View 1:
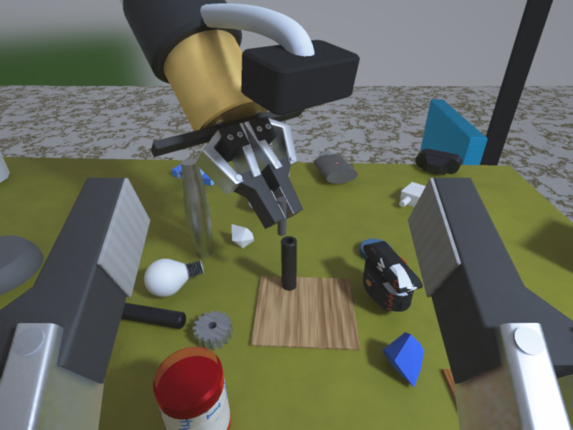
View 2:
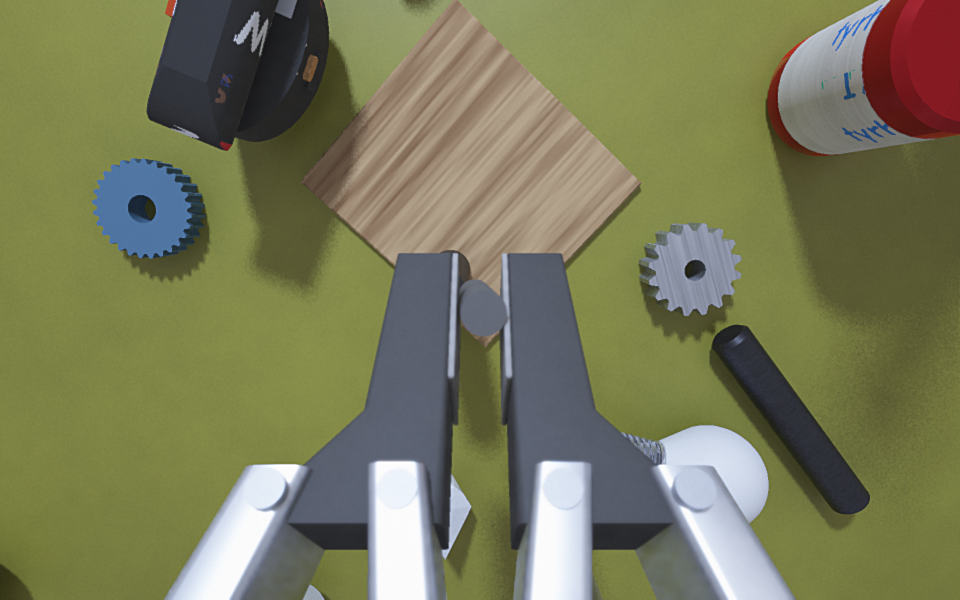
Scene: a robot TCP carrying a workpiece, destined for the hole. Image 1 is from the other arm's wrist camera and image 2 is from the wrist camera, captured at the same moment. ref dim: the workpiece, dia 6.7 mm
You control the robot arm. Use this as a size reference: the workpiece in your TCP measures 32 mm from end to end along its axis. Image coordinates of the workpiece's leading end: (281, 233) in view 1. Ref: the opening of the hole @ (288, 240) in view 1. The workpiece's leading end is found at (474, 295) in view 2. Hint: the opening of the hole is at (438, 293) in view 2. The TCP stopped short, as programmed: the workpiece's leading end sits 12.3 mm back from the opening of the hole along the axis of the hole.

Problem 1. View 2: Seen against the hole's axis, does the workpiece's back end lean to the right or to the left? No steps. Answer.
Right
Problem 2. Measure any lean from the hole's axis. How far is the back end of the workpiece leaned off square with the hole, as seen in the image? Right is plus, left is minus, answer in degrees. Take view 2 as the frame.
3°
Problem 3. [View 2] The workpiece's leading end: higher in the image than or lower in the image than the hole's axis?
Higher
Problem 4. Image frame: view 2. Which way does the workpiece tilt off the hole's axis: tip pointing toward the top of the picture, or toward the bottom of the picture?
Down
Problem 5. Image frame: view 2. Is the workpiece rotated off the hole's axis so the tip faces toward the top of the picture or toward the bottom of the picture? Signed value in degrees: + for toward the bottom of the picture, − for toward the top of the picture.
5
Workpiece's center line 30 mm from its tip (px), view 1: (281, 201)
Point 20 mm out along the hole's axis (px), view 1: (288, 219)
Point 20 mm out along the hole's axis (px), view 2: (430, 310)
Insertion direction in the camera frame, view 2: [0.00, -0.17, 0.99]
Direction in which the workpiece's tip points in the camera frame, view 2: [-0.05, -0.09, 0.99]
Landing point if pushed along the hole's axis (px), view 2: (475, 286)
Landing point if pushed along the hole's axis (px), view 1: (282, 245)
